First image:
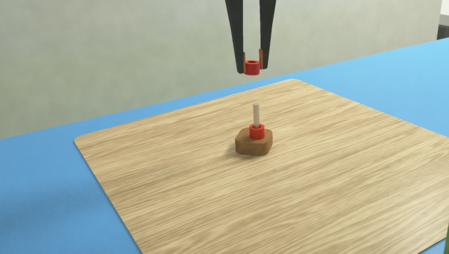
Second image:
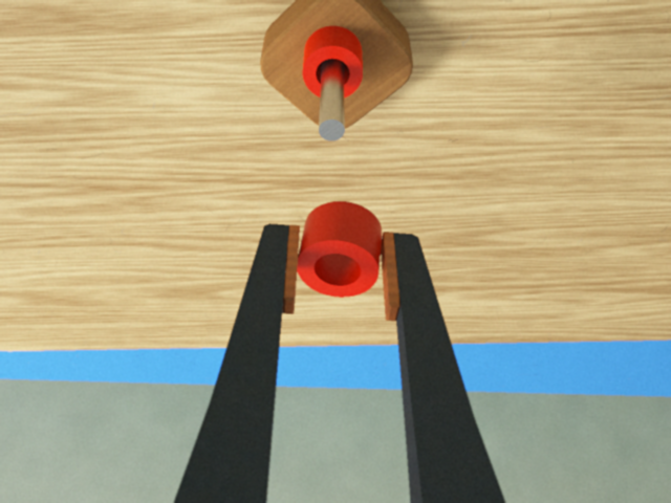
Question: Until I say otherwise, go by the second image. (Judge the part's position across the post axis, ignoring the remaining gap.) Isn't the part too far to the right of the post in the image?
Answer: Yes
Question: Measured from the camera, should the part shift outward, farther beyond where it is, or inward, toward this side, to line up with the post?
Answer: Inward
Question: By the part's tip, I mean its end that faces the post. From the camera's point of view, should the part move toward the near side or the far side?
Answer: Toward the near side.
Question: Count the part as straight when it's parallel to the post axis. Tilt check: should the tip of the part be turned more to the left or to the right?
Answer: left
